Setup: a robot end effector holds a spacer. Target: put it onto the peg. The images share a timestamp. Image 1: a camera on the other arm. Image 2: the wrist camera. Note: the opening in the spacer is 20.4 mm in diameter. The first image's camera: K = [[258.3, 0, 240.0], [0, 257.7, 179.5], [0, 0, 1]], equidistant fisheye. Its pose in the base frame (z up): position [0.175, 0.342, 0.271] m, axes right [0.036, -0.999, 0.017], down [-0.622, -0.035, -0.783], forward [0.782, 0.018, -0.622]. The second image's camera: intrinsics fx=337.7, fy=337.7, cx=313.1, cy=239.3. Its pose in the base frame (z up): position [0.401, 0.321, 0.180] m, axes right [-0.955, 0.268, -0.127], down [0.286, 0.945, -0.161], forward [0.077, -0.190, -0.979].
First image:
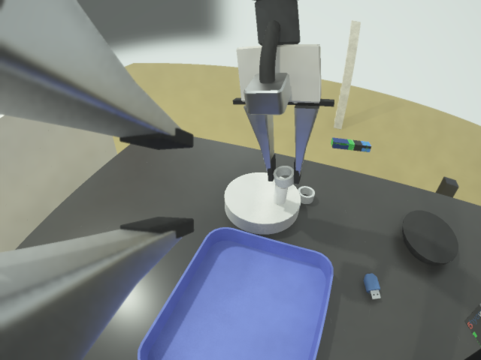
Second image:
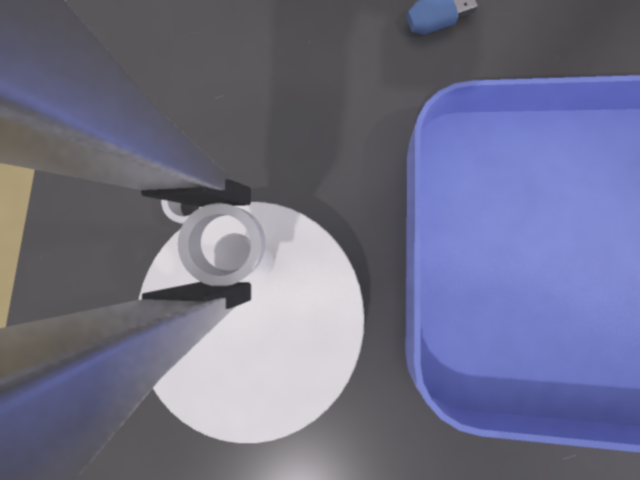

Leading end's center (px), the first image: (284, 180)
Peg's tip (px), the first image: (281, 184)
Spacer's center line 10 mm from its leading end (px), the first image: (284, 175)
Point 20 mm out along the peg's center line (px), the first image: (283, 172)
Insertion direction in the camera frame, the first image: [-0.02, 0.78, 0.62]
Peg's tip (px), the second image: (232, 255)
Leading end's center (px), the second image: (228, 243)
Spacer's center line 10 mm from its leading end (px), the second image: (222, 244)
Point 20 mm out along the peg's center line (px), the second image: (210, 248)
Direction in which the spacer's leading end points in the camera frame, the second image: [-0.04, -0.04, 1.00]
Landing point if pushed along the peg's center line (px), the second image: (236, 246)
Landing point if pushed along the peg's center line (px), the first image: (284, 185)

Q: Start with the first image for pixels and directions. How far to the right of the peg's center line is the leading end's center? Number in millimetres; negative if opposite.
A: 3.3

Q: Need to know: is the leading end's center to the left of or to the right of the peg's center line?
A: Right

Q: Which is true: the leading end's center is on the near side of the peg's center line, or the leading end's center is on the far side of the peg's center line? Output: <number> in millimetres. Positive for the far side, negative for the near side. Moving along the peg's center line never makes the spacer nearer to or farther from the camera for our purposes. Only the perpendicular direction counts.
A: -1.9

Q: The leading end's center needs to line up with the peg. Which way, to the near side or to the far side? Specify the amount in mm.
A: Far side, 1.9 mm

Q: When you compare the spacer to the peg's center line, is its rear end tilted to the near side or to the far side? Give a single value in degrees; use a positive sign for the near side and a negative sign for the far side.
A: 8.4

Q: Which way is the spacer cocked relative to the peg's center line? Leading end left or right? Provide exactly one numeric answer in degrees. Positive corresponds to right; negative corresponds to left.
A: 12.3

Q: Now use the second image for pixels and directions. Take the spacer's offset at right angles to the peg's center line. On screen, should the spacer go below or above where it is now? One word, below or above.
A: below

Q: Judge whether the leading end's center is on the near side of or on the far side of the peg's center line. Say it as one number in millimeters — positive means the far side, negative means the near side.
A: -0.4
